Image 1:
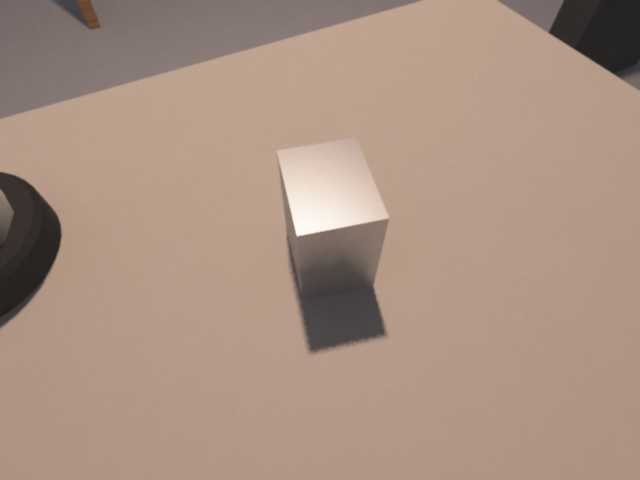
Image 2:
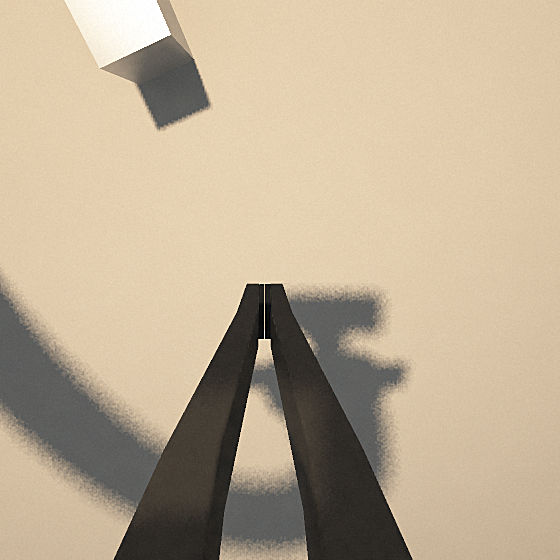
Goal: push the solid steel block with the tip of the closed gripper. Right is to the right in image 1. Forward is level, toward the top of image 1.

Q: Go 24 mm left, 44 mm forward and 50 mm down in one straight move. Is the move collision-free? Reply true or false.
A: true
